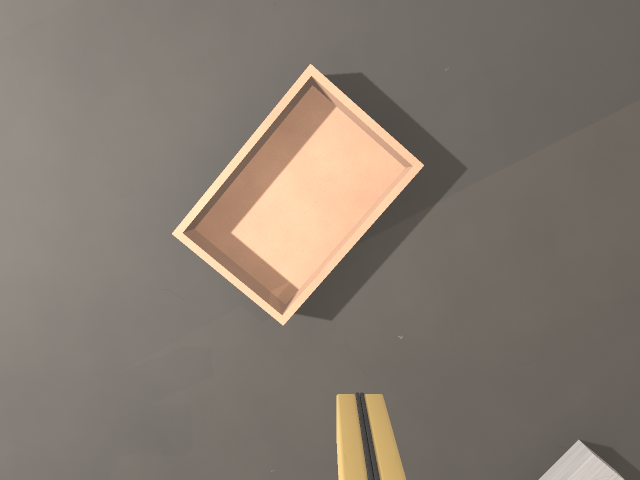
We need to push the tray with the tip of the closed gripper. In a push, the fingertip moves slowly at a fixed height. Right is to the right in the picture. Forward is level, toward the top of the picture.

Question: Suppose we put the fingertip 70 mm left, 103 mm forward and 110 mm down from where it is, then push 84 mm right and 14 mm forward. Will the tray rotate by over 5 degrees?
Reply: Yes.
